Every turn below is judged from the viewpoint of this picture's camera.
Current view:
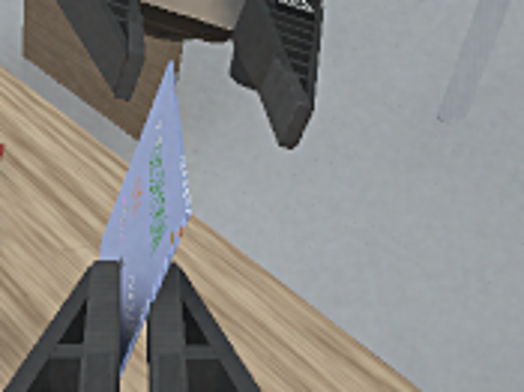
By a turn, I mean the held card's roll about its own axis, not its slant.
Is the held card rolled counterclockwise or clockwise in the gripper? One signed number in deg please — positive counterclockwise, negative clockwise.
-19

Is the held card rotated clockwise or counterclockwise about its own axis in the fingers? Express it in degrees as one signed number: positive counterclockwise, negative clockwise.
-19
